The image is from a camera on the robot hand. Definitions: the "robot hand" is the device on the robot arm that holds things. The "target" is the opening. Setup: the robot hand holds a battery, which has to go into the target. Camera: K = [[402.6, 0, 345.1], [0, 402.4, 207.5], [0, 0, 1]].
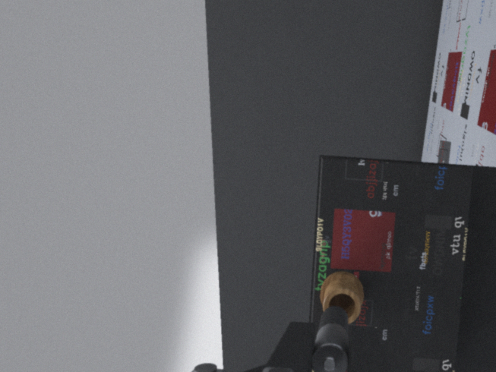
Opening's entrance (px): [341, 306]
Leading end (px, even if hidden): [334, 319]
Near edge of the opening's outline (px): [342, 293]
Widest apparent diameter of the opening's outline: 27 px
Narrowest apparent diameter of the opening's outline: 26 px
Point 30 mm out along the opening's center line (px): [341, 334]
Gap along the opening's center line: 12.5 mm
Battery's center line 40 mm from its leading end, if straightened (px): [332, 367]
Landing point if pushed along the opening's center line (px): [335, 308]
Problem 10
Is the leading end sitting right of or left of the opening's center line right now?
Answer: Left
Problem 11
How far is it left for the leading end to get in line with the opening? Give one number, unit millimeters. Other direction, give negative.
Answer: -2.8
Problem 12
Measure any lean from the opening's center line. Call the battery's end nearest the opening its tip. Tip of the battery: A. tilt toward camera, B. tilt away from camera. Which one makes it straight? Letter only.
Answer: A
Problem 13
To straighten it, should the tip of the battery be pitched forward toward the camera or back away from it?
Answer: The tip should be pitched forward toward the camera.
